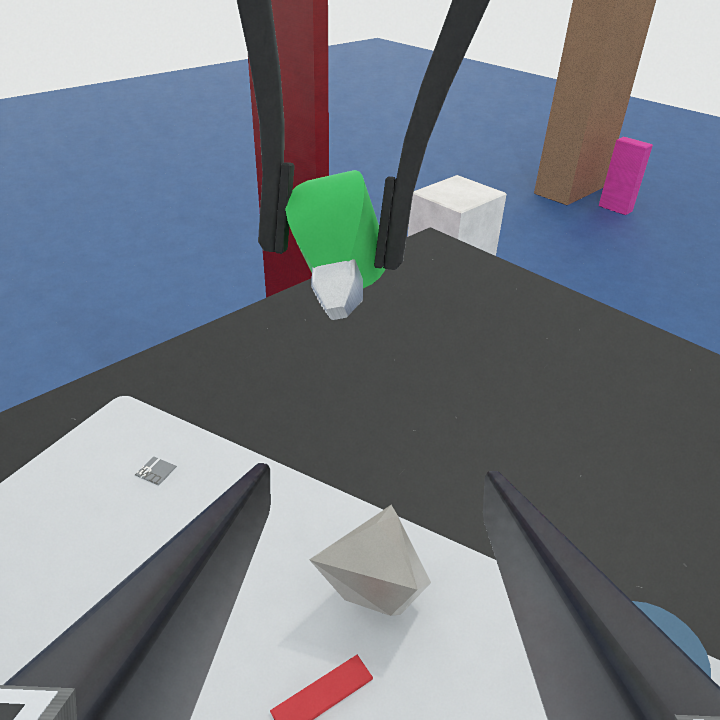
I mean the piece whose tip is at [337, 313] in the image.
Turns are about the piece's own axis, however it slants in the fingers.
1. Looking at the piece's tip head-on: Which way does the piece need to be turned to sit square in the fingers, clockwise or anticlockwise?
clockwise
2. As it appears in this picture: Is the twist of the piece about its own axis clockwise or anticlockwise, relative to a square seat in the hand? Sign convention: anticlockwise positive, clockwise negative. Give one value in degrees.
17
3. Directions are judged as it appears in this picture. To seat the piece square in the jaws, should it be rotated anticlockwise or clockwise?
clockwise
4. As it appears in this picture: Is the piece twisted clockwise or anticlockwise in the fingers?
anticlockwise
